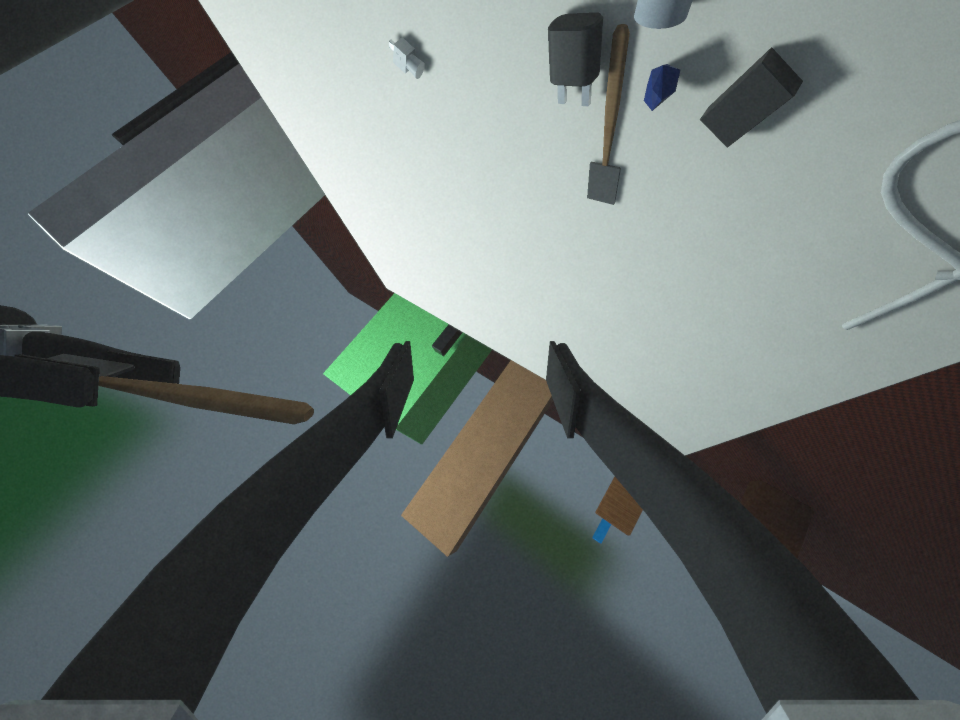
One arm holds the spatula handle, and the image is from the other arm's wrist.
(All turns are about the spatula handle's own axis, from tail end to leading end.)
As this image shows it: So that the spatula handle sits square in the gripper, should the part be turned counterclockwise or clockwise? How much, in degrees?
Clockwise, 18 degrees
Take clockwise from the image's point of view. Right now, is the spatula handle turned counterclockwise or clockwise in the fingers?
Counterclockwise
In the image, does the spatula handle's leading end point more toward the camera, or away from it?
Toward
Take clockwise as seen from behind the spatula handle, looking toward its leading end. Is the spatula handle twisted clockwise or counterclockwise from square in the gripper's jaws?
Clockwise
